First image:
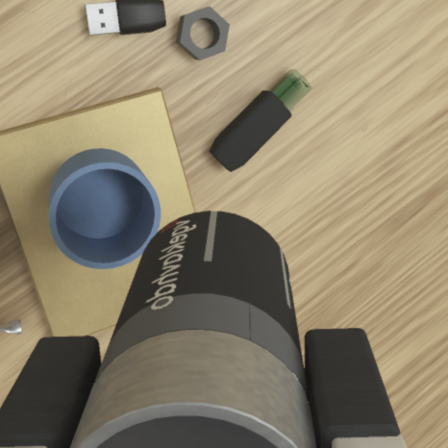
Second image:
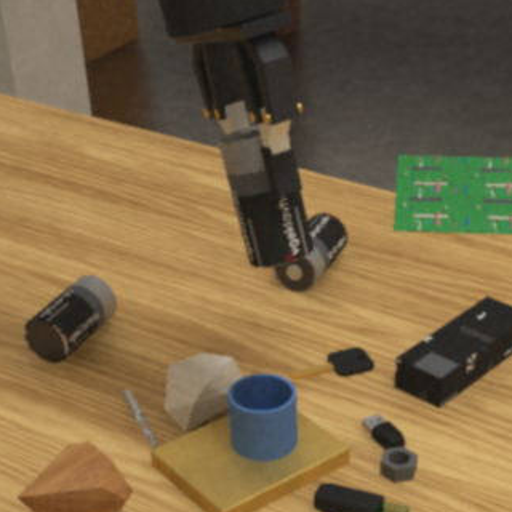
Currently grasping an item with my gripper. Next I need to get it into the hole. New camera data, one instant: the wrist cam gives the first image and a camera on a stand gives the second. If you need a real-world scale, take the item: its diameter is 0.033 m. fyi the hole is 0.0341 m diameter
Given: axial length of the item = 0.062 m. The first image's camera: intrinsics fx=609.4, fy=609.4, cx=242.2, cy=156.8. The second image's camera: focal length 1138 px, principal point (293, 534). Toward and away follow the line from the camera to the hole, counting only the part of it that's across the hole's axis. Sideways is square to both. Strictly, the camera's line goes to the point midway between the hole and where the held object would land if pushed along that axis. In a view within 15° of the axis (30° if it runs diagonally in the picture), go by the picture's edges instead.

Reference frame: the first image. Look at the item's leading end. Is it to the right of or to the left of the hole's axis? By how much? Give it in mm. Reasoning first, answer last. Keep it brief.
Leading end at (213, 281), hole at (106, 216)
Gap along the axis ≈ 90.0 mm
Pushed straight in, it lands at (150, 192)
Its miss has a component of 50.6 px to the right
Scale that way ≈ 2.89 px/mm
Offset = 50.6 / 2.89 = 17.5 mm
Final answer: Right, 17.5 mm
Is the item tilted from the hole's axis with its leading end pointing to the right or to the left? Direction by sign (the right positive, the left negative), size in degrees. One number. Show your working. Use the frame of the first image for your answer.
Leading end at (213, 281)
30 mm back along its center line: (205, 364)
If it were straight, that would be at (257, 343)
The difference has a component of 56.2 px to the left
At about 5.97 px/mm, that's 56.2 / 5.97 = 9.4 mm
Its back end leans asin(9.4 / 30) = 18° that way, so its leading end points to the right
Final answer: 18
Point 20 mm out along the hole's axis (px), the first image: (111, 232)
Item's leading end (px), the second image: (282, 256)
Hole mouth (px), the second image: (262, 392)
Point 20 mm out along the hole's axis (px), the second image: (260, 362)
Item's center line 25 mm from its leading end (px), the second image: (269, 206)
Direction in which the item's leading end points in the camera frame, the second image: [0.24, 0.85, 0.47]
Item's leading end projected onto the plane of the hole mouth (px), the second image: (286, 404)
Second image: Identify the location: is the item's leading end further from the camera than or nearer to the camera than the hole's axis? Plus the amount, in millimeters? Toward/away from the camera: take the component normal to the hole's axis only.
Nearer, 11.7 mm
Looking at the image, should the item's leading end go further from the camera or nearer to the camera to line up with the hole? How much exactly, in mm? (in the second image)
Further, 11.7 mm
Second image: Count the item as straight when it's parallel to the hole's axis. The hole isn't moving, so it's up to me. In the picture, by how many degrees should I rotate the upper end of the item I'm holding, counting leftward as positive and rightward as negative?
-12°
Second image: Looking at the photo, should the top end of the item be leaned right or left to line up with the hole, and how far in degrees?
Right, 12°
